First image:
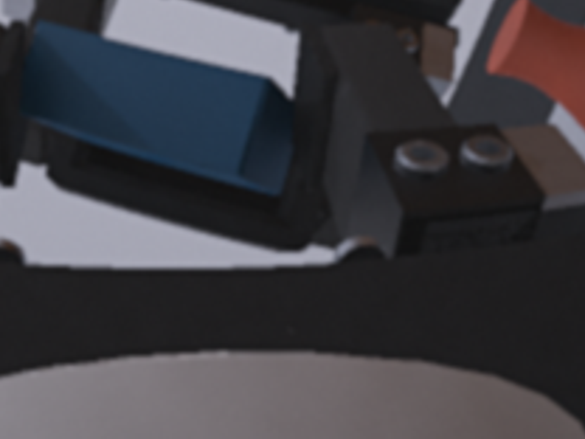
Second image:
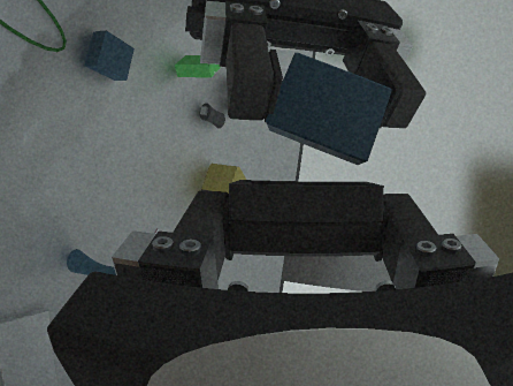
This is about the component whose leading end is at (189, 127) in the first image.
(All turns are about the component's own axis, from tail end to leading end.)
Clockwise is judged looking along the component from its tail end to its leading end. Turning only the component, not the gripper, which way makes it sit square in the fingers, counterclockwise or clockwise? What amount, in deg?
18 degrees counterclockwise
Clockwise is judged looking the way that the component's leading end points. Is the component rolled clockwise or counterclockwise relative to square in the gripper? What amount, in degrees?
18 degrees clockwise
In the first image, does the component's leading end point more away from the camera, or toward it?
Away
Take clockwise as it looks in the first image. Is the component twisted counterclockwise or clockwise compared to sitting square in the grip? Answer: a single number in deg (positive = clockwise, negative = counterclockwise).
18
